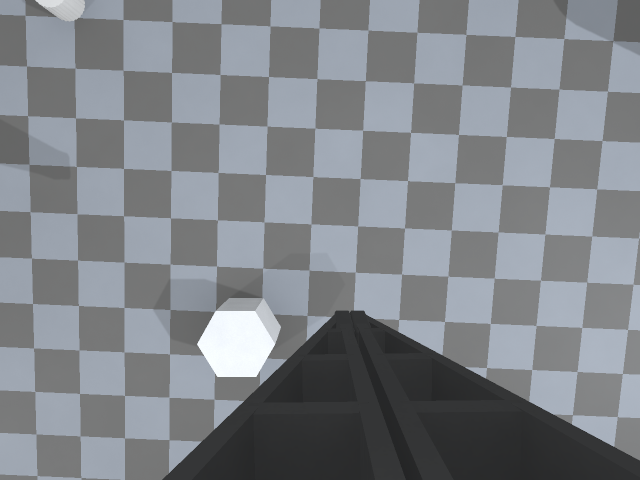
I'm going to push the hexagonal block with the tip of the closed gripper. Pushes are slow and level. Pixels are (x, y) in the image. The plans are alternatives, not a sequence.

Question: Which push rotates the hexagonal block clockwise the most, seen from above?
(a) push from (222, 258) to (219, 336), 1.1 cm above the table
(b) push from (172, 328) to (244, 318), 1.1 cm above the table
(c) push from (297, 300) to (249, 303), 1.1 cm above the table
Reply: (b)
